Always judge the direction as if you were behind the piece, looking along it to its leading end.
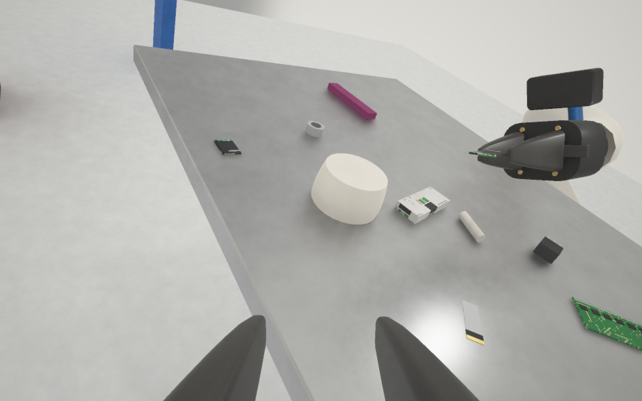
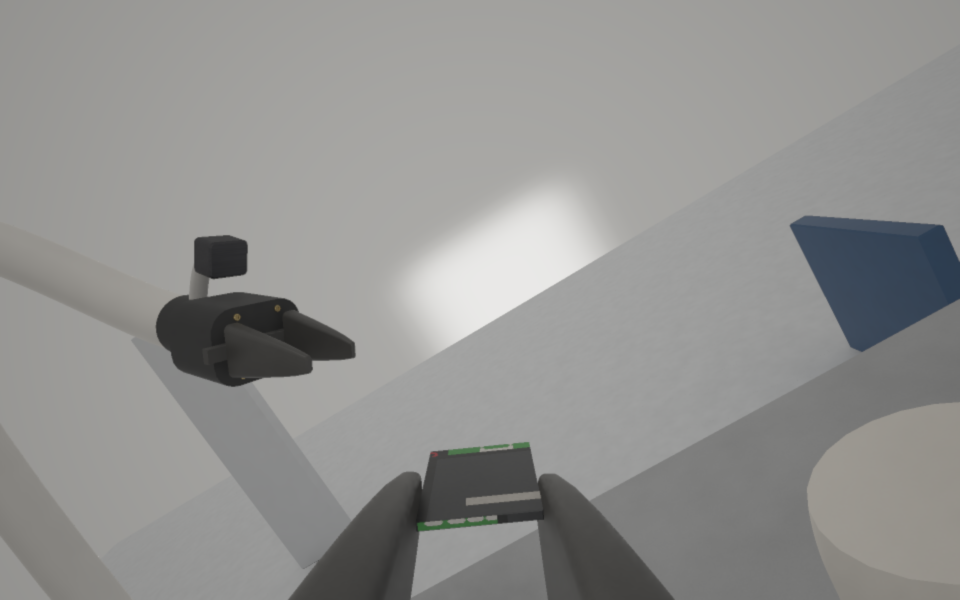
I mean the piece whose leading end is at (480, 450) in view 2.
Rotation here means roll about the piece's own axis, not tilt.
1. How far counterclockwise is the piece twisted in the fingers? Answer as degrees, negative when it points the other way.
7
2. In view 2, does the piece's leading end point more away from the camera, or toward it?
Away
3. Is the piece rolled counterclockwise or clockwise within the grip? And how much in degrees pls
Counterclockwise, 7°
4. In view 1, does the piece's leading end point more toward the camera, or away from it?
Toward
